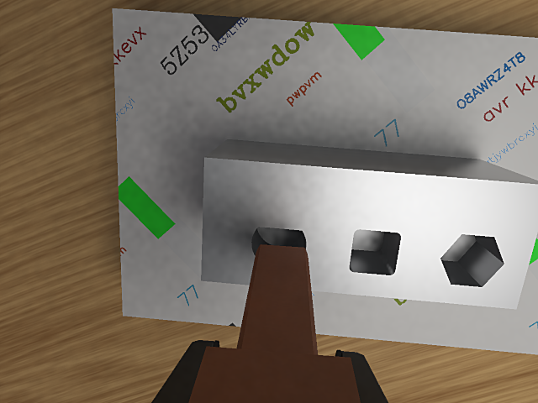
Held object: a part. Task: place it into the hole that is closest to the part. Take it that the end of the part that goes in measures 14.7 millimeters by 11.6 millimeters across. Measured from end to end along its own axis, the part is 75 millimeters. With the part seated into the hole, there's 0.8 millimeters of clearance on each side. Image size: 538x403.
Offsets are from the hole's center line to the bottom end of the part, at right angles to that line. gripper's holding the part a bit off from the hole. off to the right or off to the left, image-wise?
to the right

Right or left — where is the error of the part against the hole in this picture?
Right

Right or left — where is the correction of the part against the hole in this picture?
Left

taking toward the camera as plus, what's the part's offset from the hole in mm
-1.0 mm

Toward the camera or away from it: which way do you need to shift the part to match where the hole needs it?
Toward
